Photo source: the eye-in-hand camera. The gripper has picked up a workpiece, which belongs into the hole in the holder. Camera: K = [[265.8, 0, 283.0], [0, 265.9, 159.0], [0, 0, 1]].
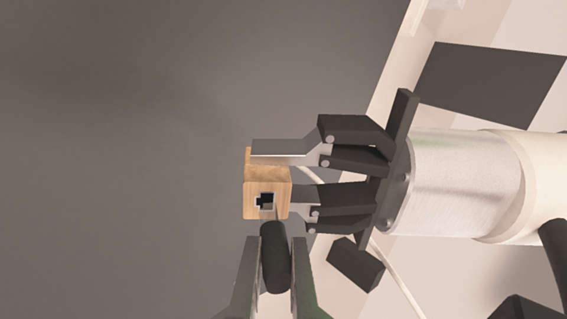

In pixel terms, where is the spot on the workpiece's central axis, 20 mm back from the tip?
(273, 241)
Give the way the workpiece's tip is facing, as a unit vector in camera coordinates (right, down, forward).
[-0.13, -0.54, 0.83]
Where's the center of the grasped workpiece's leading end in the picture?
(269, 211)
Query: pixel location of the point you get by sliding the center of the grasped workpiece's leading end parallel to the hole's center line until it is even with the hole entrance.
(268, 203)
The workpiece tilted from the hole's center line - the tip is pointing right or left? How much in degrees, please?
3° left
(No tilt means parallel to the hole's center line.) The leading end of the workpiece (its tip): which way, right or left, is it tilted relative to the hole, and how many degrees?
Left, 3°
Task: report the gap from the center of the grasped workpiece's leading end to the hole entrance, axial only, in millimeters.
5.6
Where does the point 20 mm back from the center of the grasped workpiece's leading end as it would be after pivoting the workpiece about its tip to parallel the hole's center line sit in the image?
(271, 241)
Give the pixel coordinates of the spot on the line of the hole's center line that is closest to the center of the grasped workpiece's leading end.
(267, 208)
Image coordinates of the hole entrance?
(266, 201)
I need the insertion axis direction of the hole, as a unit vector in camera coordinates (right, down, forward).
[-0.09, -0.53, 0.85]
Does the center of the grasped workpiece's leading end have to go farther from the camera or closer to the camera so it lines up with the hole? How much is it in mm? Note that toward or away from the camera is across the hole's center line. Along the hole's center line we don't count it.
1.7 mm closer
